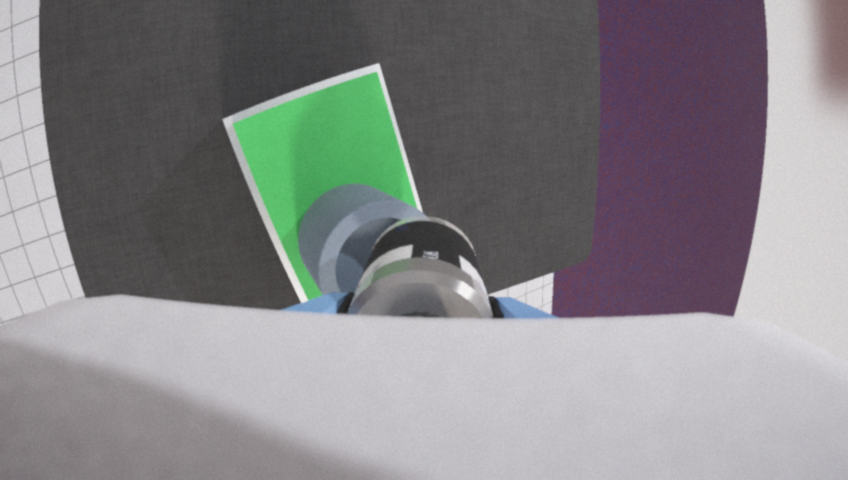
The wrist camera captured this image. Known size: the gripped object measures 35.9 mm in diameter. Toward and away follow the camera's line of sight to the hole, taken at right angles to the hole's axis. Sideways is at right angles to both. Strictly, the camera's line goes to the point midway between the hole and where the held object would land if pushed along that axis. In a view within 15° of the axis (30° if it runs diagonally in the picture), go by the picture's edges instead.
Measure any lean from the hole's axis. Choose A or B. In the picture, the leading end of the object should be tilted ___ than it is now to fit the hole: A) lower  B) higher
A

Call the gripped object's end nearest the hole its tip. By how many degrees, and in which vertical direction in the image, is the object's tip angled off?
19.7° up

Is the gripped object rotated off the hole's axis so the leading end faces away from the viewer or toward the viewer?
away

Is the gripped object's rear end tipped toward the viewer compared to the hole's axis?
yes
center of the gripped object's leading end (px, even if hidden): (423,265)
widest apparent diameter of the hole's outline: 99 px
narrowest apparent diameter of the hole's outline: 85 px
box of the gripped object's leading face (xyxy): [376, 220, 469, 307]
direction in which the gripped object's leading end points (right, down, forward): [0.02, -0.32, 0.95]
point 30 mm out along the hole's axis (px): (418,297)
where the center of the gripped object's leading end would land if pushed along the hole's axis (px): (395,245)
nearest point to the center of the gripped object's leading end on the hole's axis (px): (409,289)
